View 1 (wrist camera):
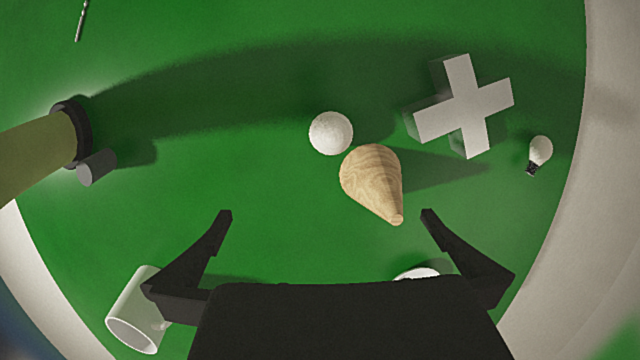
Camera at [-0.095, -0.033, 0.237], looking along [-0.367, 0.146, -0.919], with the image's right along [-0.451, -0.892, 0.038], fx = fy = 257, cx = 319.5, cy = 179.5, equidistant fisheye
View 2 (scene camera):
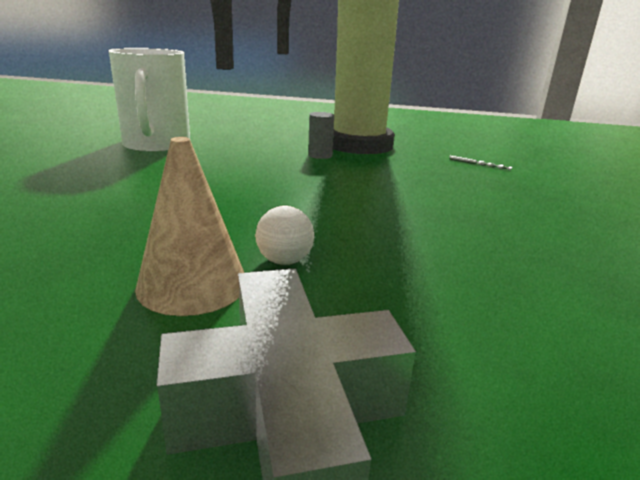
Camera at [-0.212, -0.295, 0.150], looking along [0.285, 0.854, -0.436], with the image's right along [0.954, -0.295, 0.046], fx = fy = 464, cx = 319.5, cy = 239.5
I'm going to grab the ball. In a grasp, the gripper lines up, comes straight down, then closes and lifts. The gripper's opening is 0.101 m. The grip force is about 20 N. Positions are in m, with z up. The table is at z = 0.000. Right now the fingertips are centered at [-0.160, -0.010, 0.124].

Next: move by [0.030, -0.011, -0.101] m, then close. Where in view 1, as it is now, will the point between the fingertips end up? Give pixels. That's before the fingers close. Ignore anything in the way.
[316, 120]

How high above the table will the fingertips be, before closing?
0.024 m

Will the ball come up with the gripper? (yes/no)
no
